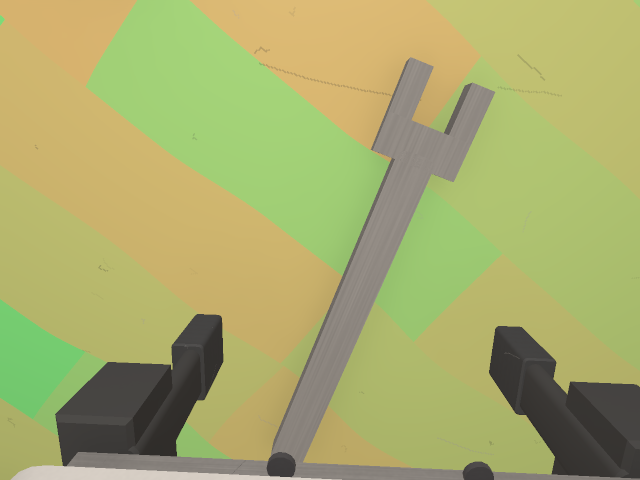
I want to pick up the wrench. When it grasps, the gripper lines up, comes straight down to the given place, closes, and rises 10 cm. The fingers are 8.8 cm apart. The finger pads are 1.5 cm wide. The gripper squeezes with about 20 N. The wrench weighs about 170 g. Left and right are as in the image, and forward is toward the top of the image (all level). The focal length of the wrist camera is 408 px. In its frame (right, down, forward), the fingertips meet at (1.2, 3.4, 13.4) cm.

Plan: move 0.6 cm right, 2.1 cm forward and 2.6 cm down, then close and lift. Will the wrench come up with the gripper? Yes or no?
Yes

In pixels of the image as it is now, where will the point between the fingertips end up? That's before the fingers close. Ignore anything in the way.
(370, 260)

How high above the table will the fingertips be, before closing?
0.5 cm
